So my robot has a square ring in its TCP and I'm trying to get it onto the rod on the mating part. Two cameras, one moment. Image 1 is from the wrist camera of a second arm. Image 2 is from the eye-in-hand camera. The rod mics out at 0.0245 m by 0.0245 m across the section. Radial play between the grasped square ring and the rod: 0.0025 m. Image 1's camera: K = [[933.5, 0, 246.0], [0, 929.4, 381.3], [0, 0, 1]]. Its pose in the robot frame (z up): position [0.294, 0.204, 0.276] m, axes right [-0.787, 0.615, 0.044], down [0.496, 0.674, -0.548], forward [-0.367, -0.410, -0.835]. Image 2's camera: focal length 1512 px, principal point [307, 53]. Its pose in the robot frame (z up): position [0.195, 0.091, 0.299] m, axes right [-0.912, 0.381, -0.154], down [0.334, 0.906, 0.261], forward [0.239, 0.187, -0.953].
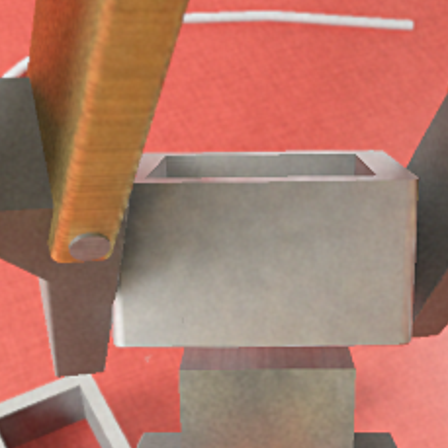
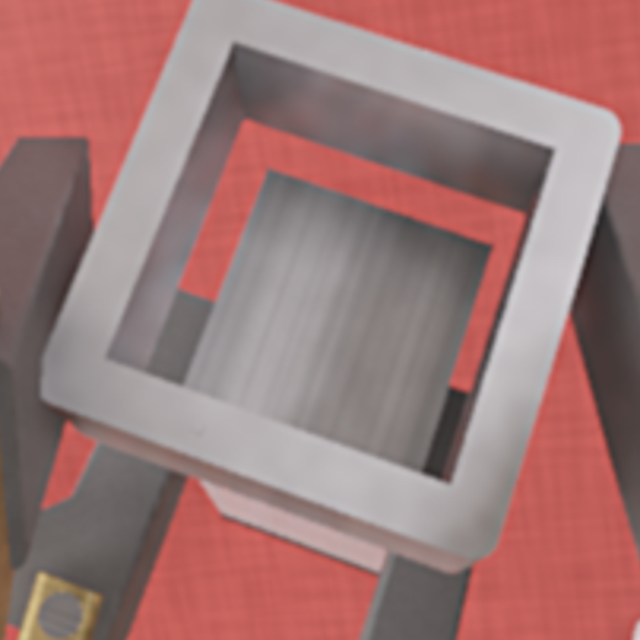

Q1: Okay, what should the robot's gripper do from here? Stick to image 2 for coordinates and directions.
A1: It's lined up and straight, so guide it straight on.

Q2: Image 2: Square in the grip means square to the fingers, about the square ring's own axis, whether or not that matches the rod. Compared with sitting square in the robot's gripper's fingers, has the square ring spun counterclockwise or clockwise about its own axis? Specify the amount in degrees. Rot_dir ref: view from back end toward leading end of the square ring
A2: 19° clockwise
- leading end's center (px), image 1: [261, 309]
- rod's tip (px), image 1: [266, 344]
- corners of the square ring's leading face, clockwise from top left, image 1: [145, 281], [377, 279], [413, 346], [111, 348]
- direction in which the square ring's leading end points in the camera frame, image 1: [0.01, 0.94, 0.33]
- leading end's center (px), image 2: [333, 305]
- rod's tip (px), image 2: [340, 317]
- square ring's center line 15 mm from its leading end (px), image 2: [335, 268]
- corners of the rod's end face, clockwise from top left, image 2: [267, 166], [494, 245], [419, 480], [180, 392]
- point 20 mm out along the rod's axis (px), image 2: [344, 270]
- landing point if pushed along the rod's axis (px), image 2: [333, 316]
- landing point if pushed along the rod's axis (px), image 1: [261, 344]

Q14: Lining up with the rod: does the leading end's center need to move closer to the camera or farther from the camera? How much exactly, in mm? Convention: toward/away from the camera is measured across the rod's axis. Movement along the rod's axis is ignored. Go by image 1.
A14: 0 mm
